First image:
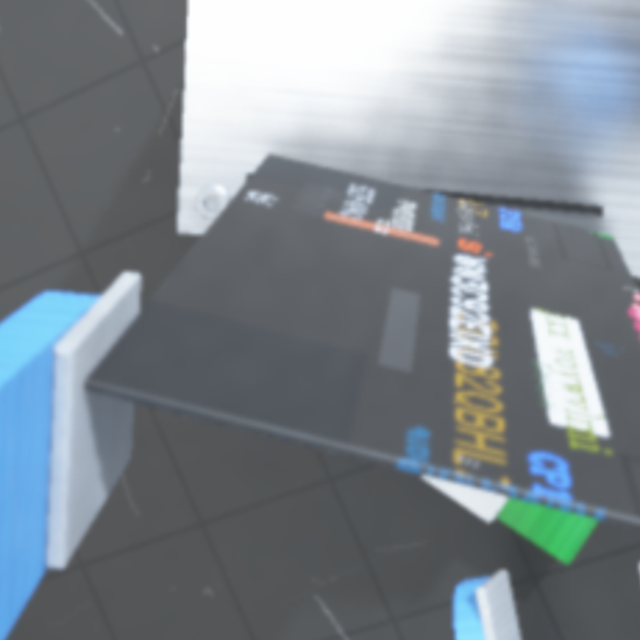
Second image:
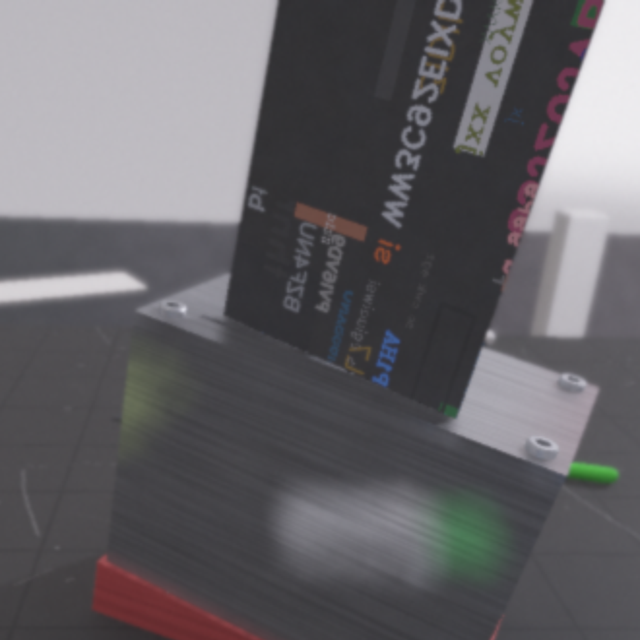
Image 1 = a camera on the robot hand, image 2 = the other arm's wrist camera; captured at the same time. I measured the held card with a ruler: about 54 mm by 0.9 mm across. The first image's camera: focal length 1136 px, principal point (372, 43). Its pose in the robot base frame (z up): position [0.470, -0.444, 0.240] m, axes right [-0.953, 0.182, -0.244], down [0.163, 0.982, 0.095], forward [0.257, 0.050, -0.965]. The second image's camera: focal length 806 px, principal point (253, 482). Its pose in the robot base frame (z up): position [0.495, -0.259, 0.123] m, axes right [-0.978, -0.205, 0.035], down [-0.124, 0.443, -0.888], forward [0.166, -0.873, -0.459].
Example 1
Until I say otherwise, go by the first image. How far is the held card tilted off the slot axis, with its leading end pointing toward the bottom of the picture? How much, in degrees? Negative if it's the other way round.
0

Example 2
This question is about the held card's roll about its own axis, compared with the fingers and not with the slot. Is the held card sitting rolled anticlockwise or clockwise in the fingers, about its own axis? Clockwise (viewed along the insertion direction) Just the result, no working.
Clockwise

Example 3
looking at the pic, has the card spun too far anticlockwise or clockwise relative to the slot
clockwise

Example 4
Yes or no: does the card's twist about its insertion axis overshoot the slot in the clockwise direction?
Yes
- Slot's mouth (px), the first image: (422, 195)
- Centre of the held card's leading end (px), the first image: (438, 196)
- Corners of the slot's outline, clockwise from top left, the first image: (248, 172), (601, 205), (599, 217), (248, 184)
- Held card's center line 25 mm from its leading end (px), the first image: (434, 243)
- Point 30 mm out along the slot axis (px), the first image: (414, 252)
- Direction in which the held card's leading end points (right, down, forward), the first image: [0.08, -0.11, 0.99]
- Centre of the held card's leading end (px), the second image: (331, 363)
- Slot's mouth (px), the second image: (320, 359)
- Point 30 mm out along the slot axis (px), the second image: (358, 205)
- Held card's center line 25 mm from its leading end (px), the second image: (364, 236)
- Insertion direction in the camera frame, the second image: [-0.18, 0.84, 0.52]
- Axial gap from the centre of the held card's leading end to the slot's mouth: 0 mm
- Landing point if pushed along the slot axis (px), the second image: (331, 364)
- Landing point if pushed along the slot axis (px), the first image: (438, 196)
